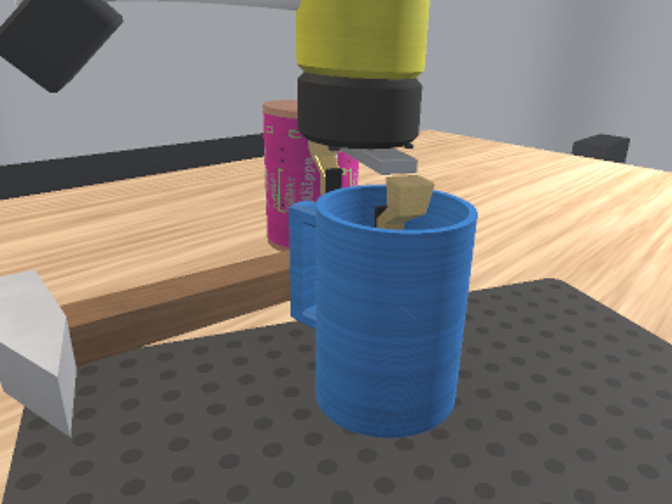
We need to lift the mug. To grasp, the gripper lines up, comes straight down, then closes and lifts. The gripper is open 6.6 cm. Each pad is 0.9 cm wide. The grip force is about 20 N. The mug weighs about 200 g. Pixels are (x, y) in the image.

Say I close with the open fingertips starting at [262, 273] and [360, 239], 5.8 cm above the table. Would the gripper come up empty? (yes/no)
no
